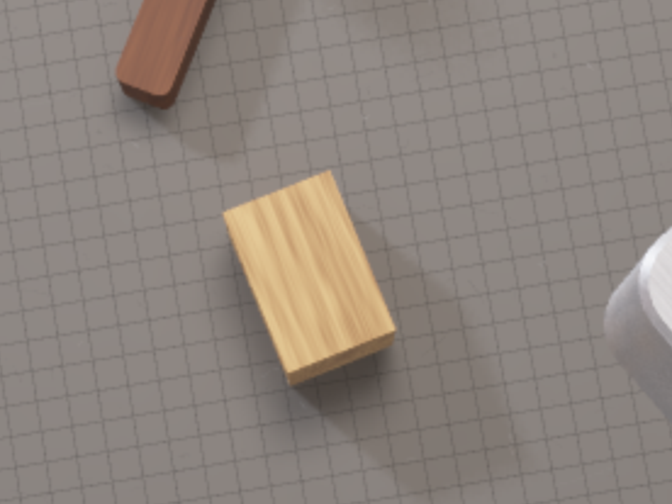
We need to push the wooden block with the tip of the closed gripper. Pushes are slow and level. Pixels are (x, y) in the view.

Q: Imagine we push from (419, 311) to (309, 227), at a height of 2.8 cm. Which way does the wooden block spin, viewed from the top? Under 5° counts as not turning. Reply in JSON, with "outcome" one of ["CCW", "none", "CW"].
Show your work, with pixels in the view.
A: In the view, it goes mostly left.
The center of mass is at (309, 280).
The push's line passes above the center of mass.
Pushing left, above the center of mass, turns it counterclockwise.
Answer: {"outcome": "CCW"}
